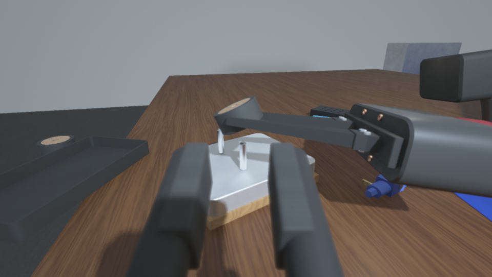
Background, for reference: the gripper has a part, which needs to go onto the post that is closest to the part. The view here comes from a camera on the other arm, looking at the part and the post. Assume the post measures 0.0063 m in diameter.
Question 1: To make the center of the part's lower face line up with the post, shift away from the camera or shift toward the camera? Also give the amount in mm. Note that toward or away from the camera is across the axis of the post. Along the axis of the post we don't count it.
Hard to tell from this view: probably between 6.0 mm toward and 4.0 mm away. I'd look again from closer, or from another side.
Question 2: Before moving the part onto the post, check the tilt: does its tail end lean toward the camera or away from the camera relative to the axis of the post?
Away
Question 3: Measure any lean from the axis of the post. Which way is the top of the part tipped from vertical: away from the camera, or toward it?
away
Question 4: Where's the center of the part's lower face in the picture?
(242, 124)
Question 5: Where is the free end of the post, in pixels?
(242, 142)
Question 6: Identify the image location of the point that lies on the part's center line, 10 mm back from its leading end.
(238, 114)
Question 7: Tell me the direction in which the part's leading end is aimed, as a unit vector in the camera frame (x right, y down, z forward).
[0.41, 0.87, 0.27]
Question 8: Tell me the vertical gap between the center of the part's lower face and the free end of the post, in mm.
16.2
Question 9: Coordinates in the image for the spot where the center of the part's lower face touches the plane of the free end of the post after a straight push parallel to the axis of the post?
(243, 141)
